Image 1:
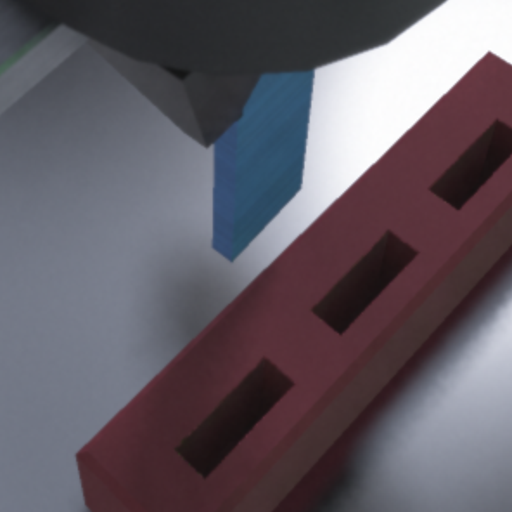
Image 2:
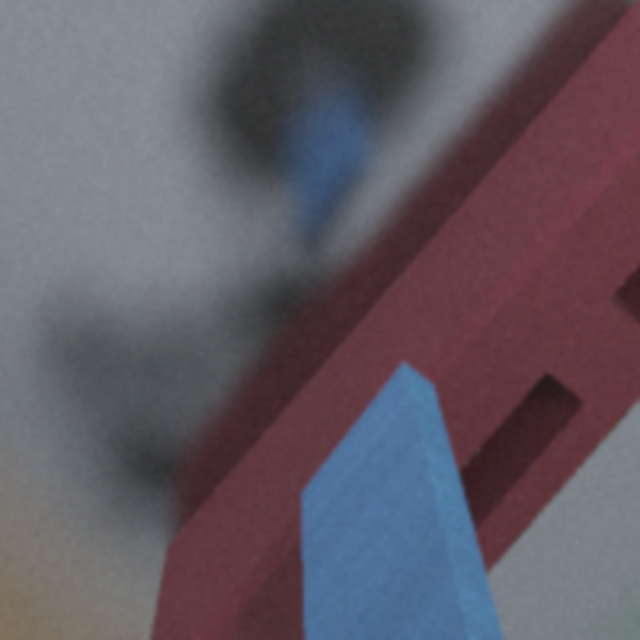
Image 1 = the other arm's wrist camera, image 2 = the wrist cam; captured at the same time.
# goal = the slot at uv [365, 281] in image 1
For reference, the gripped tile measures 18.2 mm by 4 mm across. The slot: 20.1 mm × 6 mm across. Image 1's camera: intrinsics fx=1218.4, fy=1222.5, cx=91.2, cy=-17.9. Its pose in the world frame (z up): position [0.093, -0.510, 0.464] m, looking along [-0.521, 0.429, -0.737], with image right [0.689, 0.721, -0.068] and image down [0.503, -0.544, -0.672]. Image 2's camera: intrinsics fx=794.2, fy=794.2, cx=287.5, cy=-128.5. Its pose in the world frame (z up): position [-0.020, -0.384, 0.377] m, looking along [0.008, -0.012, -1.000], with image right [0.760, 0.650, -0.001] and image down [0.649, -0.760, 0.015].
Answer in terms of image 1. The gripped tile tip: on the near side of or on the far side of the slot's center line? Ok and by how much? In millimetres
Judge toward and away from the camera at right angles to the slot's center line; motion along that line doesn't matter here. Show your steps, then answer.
Image 1: tip at (257, 218), slot at (365, 281)
Image 2: tip at (366, 437), slot at (510, 453)
Let g be the gap along the axis, d the offset away from image 1's camera, and s the offset to the right in image 1
s ≈ -18.2 mm
In image 1 it looks 5.4 mm out along the axis: 0.49 g + 0.87 d + 0.08 s = 5.4
In image 2 it looks -5.5 mm out along the axis: 0.63 g - 0.69 d + 0.36 s = -5.5
Solving: g = 6.4 mm, d = 4.3 mm
Answer: Far side, 4.3 mm

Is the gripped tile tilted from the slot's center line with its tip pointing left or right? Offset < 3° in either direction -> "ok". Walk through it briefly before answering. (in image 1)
Tip at (257, 218)
30 mm back along its center line: (265, 107)
If it were straight, that would be at (264, 108)
The difference has a component of 0.6 px right
At about 7.0 px/mm, that's 0.6 / 7.0 = 0.1 mm
Its rear end leans asin(0.1 / 30) = 0° that way
Answer: ok

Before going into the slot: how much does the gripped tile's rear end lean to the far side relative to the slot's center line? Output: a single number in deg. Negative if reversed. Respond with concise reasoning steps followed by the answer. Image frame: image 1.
Tip at (257, 218)
30 mm back along its center line: (265, 107)
If it were straight, that would be at (264, 108)
The difference has a component of 0.7 px to the far side
At about 5.61 px/mm, that's 0.7 / 5.61 = 0.1 mm
Its rear end leans asin(0.1 / 30) = 0° that way
Answer: 0

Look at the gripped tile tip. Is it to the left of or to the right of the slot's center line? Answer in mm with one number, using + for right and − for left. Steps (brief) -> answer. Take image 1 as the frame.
Tip at (257, 218), slot at (365, 281)
Gap along the axis ≈ 6.4 mm
Pushed straight in, it lands at (256, 239)
Its miss has a component of 113.6 px left
Scale that way ≈ 6.24 px/mm
Offset = 113.6 / 6.24 = 18.2 mm
Answer: -18.2
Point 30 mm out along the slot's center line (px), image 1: (386, 177)
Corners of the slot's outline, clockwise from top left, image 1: (388, 230), (418, 252), (340, 334), (310, 310)
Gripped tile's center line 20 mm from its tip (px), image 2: (391, 609)
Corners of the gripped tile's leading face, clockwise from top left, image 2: (403, 361), (432, 383), (330, 513), (301, 491)
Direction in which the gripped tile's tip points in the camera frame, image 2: [0.00, -0.01, 1.00]
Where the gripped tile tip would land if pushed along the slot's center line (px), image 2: (361, 397)
